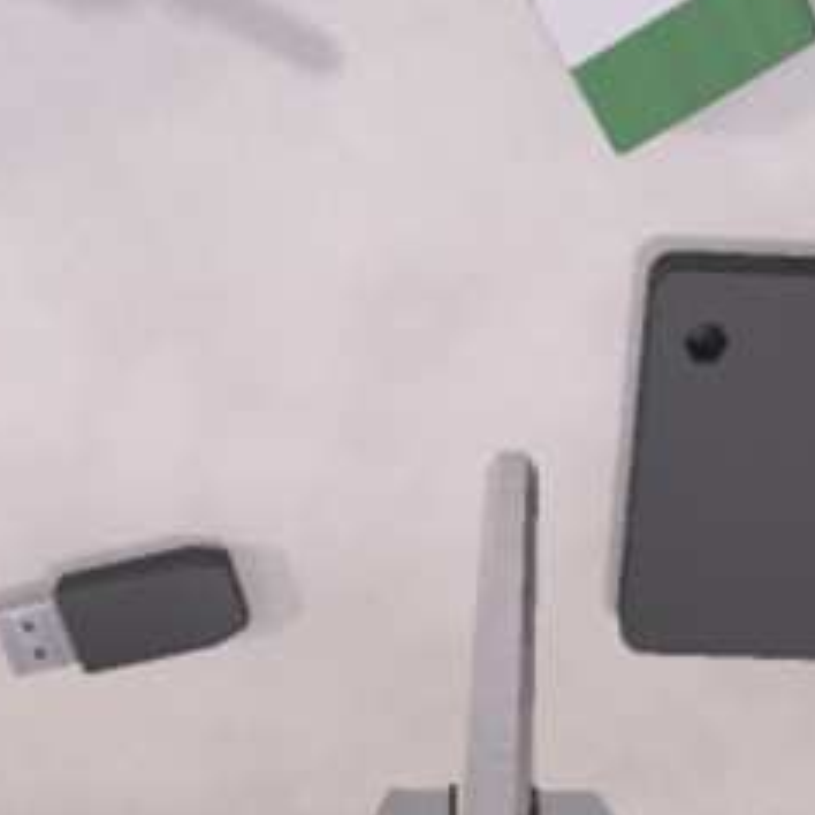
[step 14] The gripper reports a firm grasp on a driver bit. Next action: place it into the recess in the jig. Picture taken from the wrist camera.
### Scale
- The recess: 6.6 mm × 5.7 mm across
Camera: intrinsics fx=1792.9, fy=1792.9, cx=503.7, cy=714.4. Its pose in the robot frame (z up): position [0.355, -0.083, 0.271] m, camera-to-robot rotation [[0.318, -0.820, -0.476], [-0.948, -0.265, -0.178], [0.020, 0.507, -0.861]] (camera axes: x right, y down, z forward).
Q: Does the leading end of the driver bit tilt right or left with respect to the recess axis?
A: Right
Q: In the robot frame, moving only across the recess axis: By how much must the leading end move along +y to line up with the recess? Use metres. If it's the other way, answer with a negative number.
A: -0.034
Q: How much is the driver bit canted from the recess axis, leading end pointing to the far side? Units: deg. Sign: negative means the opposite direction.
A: -5
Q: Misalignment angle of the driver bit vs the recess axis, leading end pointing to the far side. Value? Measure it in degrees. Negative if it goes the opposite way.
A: -5
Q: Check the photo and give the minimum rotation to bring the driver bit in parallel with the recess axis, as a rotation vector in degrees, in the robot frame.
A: [1, 6, 0]
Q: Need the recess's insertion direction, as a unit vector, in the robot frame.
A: [0.00, 0.00, -1.00]
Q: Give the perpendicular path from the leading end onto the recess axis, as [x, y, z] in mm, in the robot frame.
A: [-3.6, -34.4, 0.0]
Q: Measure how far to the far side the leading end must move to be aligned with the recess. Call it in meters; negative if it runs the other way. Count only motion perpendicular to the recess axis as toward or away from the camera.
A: 0.021
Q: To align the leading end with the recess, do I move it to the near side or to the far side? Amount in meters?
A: 0.021 m to the far side
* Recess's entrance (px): (706, 343)
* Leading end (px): (512, 469)
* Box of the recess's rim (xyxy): [686, 325, 727, 362]
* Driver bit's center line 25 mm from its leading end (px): (506, 596)
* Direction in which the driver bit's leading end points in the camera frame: [0.02, -0.59, 0.81]
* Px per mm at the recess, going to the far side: 6.3
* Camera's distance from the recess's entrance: 27.8 cm
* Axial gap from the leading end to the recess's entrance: 0.083 m
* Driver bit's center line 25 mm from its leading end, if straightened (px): (518, 572)
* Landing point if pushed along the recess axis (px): (498, 250)
